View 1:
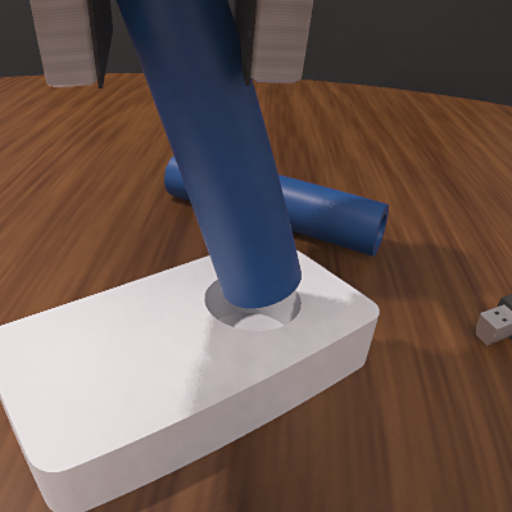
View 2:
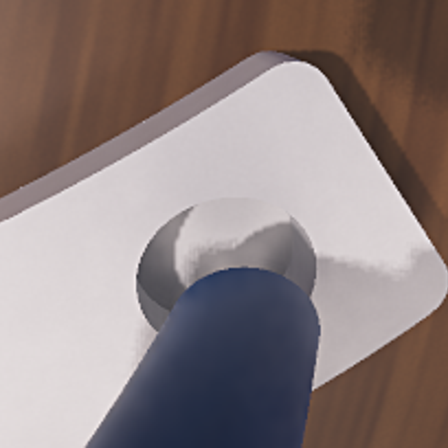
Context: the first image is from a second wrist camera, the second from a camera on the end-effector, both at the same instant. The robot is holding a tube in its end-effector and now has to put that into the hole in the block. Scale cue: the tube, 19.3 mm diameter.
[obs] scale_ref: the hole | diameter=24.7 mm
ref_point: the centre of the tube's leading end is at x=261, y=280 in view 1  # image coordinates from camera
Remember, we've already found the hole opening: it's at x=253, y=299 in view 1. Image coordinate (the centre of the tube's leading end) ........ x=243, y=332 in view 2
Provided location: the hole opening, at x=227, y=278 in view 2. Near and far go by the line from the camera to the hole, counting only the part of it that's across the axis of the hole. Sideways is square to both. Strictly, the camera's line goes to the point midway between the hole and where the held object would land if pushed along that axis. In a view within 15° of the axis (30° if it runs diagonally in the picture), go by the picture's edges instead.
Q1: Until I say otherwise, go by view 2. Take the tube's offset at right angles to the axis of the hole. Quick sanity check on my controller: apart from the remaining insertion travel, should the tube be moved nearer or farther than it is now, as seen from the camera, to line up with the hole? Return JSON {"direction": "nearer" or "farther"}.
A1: {"direction": "nearer"}
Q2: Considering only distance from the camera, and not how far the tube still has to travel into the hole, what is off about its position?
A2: It is too far from the camera
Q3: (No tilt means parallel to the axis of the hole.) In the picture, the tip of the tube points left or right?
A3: right
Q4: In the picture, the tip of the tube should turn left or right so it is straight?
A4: left
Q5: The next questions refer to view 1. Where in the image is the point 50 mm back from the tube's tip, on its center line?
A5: x=198, y=76
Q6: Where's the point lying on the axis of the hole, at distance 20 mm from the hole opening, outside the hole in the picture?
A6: x=258, y=229
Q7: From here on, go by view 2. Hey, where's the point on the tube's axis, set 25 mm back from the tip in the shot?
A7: x=208, y=424
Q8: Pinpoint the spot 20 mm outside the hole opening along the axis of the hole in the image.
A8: x=254, y=333
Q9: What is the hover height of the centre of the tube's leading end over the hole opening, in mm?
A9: 8.9 mm
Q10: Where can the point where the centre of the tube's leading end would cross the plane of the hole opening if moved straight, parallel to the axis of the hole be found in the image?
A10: x=232, y=308
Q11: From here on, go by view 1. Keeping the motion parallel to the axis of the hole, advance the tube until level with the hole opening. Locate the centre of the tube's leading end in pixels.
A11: x=258, y=310
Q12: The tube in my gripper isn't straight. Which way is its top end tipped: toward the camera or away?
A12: Toward the camera.
